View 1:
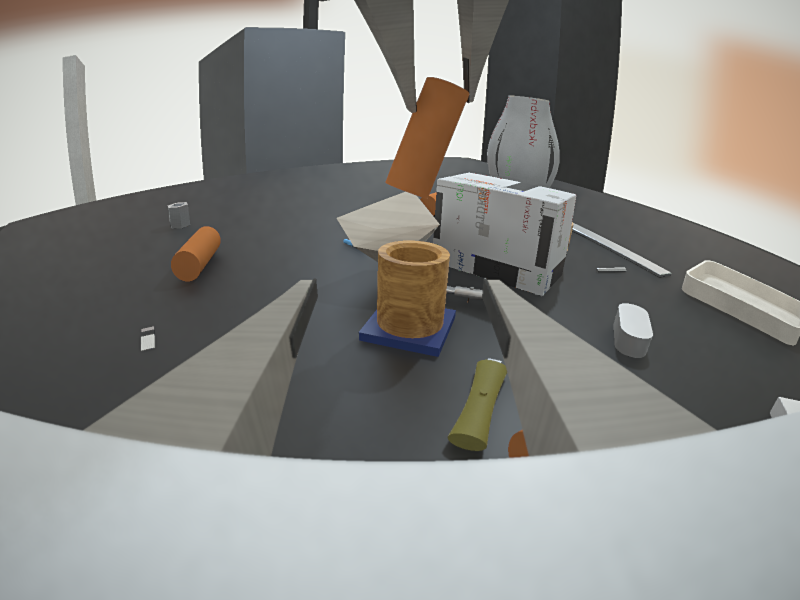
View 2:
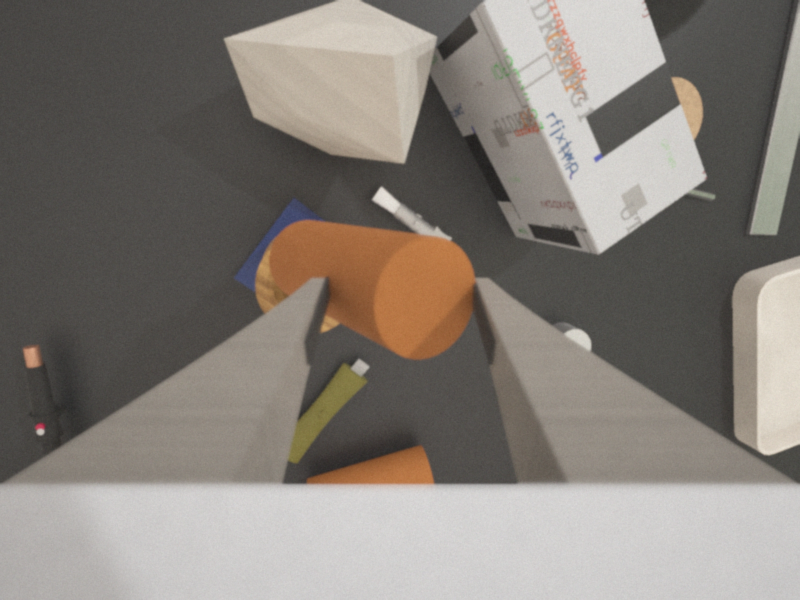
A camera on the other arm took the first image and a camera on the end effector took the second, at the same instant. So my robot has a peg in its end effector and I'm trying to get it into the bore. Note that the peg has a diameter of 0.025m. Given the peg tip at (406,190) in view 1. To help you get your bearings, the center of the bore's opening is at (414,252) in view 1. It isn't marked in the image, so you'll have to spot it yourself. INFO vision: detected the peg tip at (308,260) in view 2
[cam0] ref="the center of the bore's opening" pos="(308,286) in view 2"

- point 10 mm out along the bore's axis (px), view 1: (415,234)
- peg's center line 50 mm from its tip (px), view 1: (439,107)
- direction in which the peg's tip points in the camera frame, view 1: [-0.36, 0.89, 0.30]
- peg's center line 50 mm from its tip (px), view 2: (394,288)
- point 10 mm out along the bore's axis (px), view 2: (309,291)
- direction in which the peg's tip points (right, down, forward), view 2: [-0.54, -0.19, 0.82]
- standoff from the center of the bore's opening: 31.1 mm
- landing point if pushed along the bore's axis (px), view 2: (306,248)
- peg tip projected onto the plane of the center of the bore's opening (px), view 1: (404,243)

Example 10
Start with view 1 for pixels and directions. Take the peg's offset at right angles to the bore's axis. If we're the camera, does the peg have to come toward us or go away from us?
toward us

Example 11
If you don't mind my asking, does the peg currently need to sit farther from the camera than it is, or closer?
closer

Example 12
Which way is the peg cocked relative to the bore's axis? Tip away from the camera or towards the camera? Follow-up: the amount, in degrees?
towards, 9°

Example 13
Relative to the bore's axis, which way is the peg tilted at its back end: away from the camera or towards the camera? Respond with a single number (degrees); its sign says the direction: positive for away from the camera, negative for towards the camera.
+9

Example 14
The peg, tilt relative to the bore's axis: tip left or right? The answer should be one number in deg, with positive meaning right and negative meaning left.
-18

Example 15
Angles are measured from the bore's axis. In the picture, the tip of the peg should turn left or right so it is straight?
right

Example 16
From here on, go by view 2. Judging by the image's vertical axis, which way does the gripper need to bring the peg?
Down

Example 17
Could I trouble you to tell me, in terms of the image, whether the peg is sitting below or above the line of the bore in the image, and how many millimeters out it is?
Above, 14.6 mm
